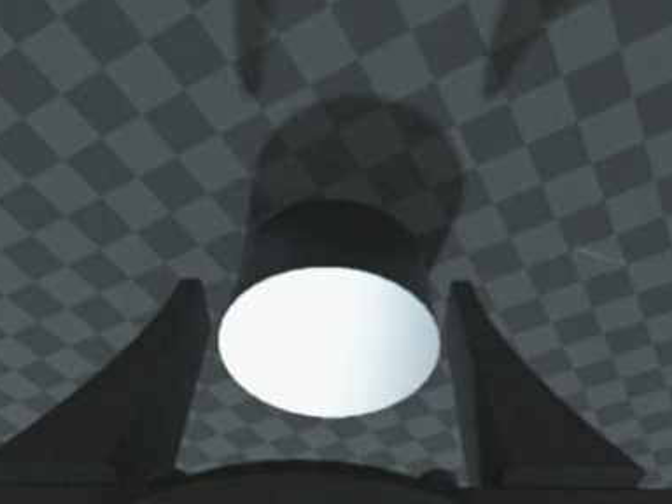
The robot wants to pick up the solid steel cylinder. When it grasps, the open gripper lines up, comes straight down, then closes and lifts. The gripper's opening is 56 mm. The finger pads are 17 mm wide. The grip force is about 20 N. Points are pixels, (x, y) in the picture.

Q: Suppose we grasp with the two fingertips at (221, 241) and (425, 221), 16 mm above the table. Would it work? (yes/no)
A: no
